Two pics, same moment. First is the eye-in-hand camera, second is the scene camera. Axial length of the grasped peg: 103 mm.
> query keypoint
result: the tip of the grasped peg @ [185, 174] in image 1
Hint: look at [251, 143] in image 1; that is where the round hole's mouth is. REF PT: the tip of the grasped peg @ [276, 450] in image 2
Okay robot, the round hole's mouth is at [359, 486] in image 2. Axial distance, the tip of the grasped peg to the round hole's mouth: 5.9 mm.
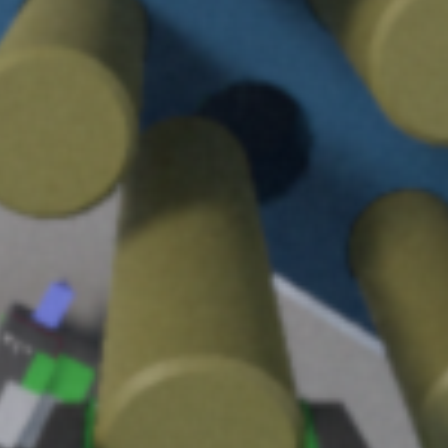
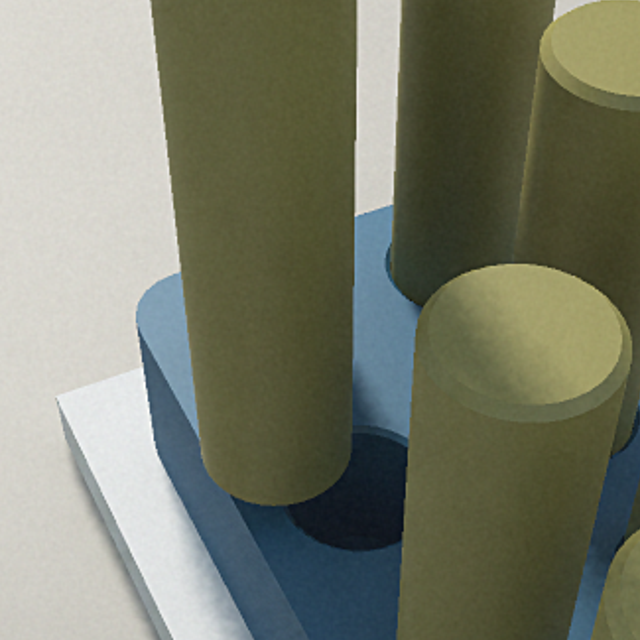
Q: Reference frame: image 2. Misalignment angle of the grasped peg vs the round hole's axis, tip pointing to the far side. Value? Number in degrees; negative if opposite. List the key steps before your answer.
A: If it were straight, the grasped peg would be seen about 39° from end-on
It's seen about 39° from end-on
Its tail end leans 39 - 39 = 0°
Final answer: 0

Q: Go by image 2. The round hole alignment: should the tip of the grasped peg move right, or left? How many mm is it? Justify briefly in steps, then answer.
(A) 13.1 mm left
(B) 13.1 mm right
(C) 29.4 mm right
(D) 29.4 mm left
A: Tip at [276, 450], round hole at [359, 486]
Gap along the axis ≈ 5.9 mm
Pushed straight in, it lands at [277, 473]
Its miss has a component of 81.1 px left
Scale that way ≈ 6.2 px/mm
Offset = 81.1 / 6.2 = 13.1 mm
Final answer: B

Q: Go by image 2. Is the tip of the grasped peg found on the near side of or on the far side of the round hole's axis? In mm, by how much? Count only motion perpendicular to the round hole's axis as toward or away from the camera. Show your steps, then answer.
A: Image 2: tip at [276, 450], round hole at [359, 486]
Image 1: tip at [185, 174], round hole at [251, 143]
Let g be the gap along the axis, d the offset away from image 2's camera, and s the offset to the right in image 2
s ≈ -13.1 mm
In image 2 it looks 5.4 mm out along the axis: 0.61 g + 0.79 d + 0.04 s = 5.4
In image 1 it looks 2.7 mm out along the axis: 0.29 g - 0.92 d - 0.28 s = 2.7
Solving: g = 5.9 mm, d = 2.9 mm
Final answer: 2.9 mm to the far side

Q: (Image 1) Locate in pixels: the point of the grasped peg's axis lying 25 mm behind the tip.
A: [188, 219]

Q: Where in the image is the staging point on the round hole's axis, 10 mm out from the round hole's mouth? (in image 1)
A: [255, 158]

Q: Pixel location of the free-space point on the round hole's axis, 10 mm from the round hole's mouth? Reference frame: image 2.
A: [360, 447]

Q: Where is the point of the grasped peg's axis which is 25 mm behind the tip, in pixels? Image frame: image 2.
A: [271, 342]

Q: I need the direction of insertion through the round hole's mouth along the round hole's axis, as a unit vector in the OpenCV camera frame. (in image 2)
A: [-0.03, 0.63, 0.78]

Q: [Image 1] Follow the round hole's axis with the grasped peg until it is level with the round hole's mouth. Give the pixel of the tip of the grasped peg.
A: [185, 165]
